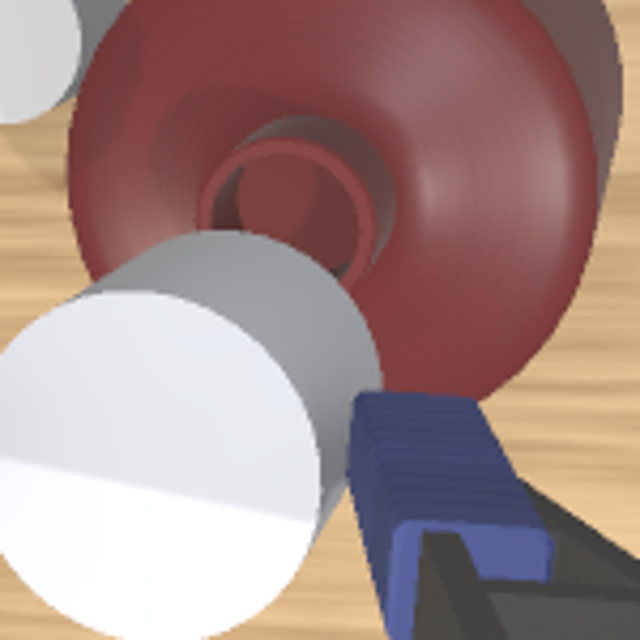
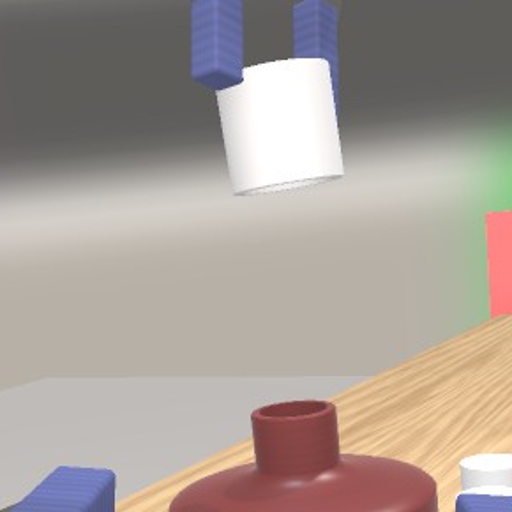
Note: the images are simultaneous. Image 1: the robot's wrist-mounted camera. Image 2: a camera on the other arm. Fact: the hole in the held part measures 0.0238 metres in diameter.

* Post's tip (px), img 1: (283, 228)
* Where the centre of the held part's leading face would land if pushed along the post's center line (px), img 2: (308, 403)
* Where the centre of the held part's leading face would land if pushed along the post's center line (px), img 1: (340, 236)
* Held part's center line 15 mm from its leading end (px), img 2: (279, 125)
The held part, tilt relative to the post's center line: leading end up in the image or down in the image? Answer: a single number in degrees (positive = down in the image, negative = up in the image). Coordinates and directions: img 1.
4
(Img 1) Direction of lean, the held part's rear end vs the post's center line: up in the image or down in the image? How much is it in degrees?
4 degrees up
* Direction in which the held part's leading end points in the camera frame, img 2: [0.16, 0.97, 0.18]
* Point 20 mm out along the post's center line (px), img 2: (285, 333)
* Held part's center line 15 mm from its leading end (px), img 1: (184, 426)
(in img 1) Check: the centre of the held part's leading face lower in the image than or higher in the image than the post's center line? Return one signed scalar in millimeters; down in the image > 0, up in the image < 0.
1
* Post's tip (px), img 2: (293, 409)
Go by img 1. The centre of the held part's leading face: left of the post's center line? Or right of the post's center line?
Right
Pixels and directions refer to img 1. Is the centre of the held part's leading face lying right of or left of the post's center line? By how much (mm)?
7 mm right
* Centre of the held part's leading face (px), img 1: (227, 382)
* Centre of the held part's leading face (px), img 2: (288, 186)
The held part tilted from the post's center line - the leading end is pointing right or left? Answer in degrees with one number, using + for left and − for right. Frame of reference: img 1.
-1
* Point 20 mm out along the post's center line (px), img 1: (246, 269)
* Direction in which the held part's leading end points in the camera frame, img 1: [0.32, -0.18, 0.93]
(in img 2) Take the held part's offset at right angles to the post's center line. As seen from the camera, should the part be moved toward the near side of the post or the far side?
near
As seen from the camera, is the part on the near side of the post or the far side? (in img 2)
far
